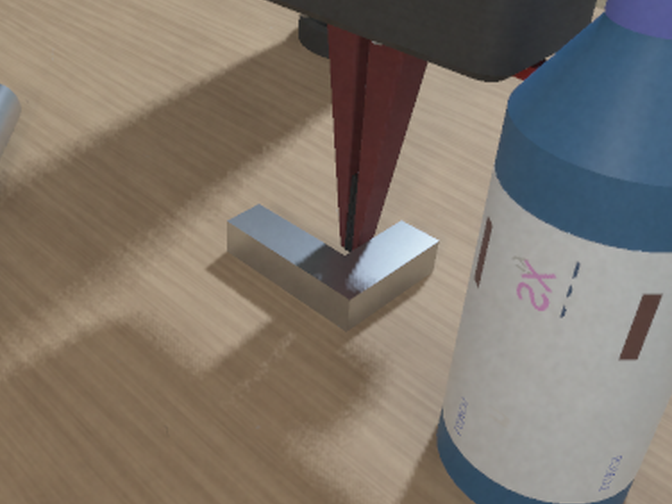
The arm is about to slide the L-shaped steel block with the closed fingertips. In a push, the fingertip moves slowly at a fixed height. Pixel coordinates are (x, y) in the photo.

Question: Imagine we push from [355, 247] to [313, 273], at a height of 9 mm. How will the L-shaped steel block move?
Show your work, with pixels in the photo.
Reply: In the photo, it goes mostly left.
The center of mass is at [331, 263].
The push's line passes through the center of mass.
Pushing left, through the center of mass, slides it with almost no turn.
Answer: It slides along with almost no turn.
